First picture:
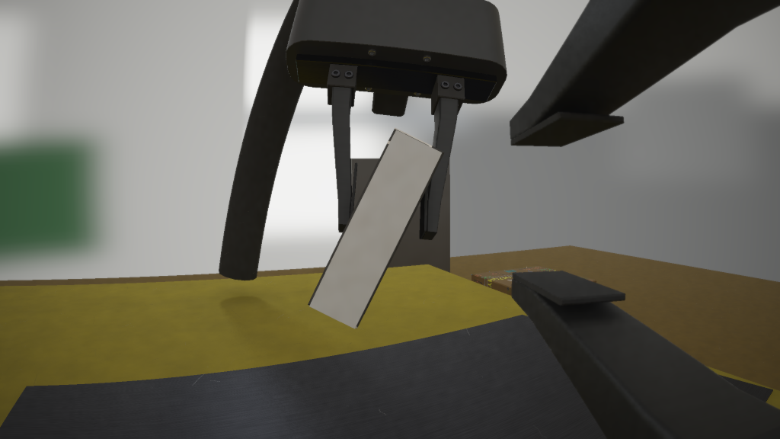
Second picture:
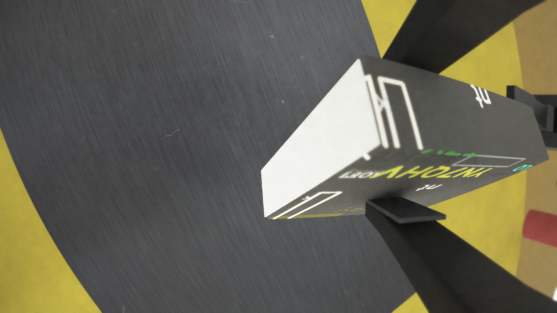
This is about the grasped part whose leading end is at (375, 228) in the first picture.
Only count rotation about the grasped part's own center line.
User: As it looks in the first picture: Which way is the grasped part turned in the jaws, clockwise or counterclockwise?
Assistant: clockwise
